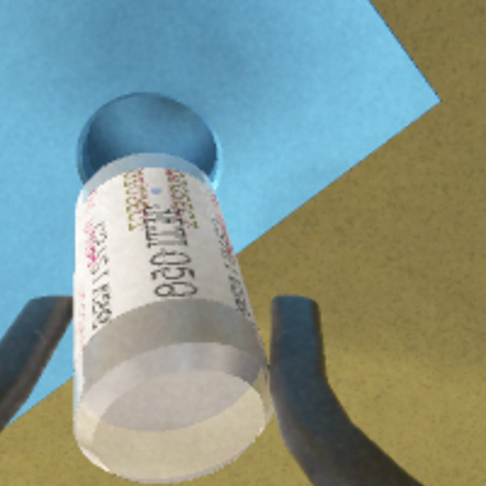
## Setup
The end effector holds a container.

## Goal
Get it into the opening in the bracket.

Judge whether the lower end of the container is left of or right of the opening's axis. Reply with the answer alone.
Right
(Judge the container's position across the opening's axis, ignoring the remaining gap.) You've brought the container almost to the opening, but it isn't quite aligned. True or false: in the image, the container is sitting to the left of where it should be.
False
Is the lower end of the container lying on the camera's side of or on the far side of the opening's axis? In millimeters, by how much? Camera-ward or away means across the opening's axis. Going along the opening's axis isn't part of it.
3 mm to the far side
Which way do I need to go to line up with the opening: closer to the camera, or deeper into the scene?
Closer to the camera.
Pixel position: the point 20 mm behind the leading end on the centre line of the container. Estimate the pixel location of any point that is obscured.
(159, 285)
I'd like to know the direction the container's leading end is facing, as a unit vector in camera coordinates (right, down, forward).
[-0.25, -0.52, 0.82]
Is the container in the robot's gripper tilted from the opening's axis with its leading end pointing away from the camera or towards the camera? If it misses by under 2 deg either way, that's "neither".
Towards
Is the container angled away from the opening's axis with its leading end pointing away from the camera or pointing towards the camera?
Towards
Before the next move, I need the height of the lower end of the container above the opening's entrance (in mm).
13
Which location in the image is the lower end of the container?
(147, 206)
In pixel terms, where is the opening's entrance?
(150, 161)
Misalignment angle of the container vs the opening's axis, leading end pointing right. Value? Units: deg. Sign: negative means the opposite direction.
-10
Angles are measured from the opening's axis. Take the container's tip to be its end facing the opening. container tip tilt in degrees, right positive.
-10
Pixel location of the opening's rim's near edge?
(162, 98)
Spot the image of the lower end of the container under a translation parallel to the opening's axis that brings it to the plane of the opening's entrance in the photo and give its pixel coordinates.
(153, 174)
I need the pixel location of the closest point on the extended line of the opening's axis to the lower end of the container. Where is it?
(144, 192)
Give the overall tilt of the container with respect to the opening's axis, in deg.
12
